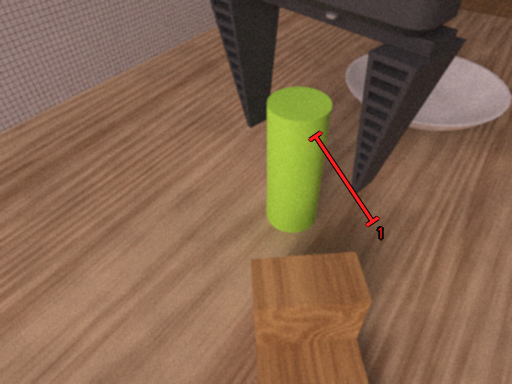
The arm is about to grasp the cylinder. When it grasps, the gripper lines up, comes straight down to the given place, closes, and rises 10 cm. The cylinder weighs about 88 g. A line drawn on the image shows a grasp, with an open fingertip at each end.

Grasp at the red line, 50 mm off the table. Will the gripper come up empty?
Yes

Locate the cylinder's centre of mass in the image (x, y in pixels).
(294, 165)
